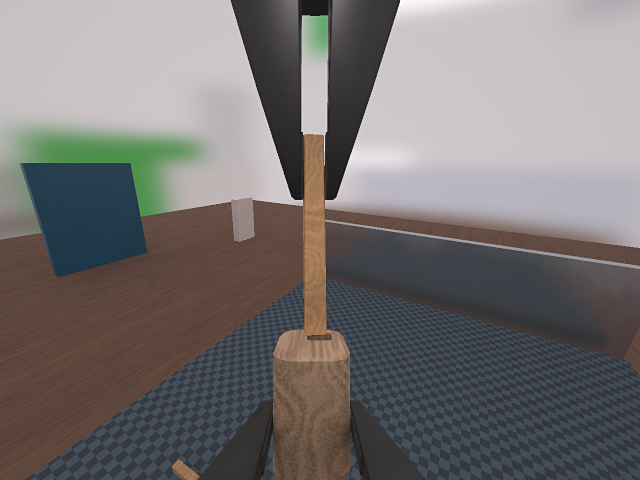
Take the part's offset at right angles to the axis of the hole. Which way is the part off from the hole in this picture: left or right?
left

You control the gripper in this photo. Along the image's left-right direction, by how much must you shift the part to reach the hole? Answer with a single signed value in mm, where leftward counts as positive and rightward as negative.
-1.6 mm

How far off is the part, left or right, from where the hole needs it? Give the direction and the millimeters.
1.6 mm left
